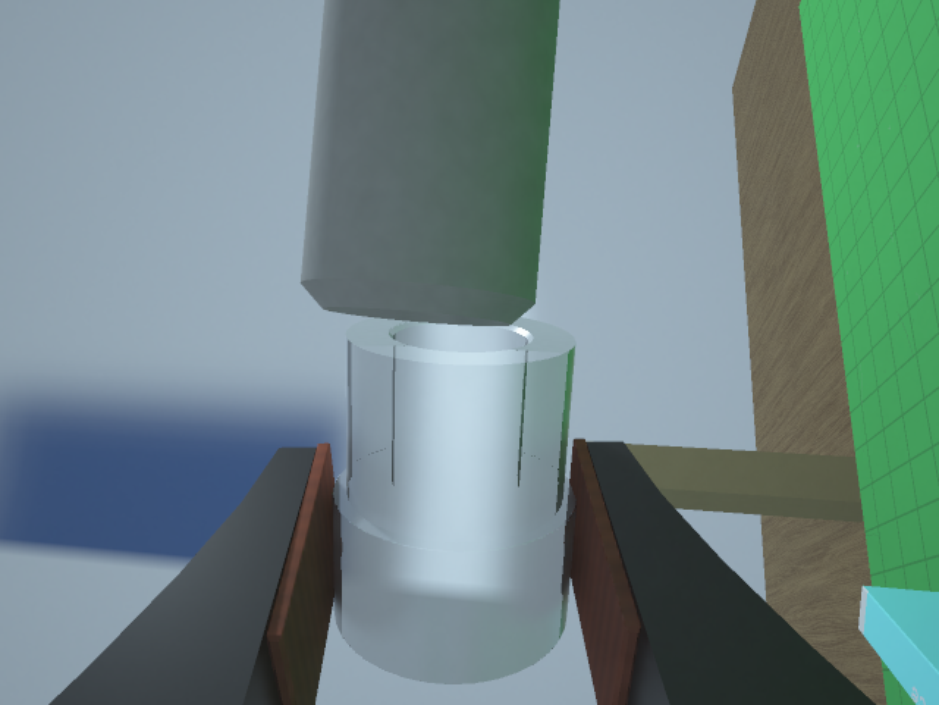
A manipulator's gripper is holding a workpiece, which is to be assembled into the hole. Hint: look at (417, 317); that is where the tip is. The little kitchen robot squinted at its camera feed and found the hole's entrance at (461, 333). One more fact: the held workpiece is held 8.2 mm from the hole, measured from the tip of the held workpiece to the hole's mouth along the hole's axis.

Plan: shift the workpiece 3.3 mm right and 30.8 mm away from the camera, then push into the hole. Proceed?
Not yet. Tilt the workpiece's tail end 3° left and 15° towards the camera, pivoting on its tip. Then make that move, and push it straight in.

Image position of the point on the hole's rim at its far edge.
(460, 319)

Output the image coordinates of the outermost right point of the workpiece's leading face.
(510, 325)

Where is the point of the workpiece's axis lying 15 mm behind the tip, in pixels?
(438, 60)

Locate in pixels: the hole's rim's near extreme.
(462, 351)

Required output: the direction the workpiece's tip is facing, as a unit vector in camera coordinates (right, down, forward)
[-0.08, 1.00, -0.01]

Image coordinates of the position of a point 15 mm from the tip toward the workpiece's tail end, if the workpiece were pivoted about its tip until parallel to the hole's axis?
(423, 36)

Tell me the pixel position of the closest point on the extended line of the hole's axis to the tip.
(463, 255)

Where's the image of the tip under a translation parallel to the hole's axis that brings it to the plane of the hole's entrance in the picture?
(414, 448)
